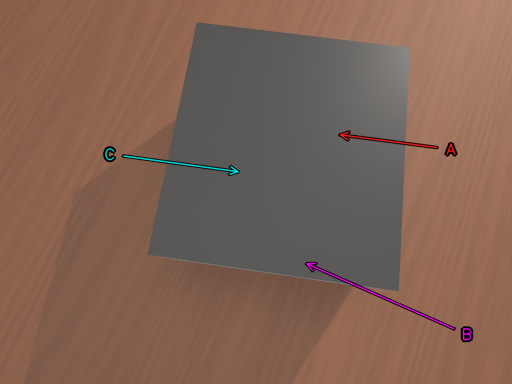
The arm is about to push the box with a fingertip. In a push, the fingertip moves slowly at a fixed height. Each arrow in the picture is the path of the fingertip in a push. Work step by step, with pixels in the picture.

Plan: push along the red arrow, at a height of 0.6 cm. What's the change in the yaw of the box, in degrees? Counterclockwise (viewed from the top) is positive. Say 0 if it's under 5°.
Center of mass: (282, 166)
Path: (437, 147) to (340, 134)
Looking along the push, its line passes 3.8 cm right of the center of mass.
Pushing on the right turns it counterclockwise.
Answer: 14
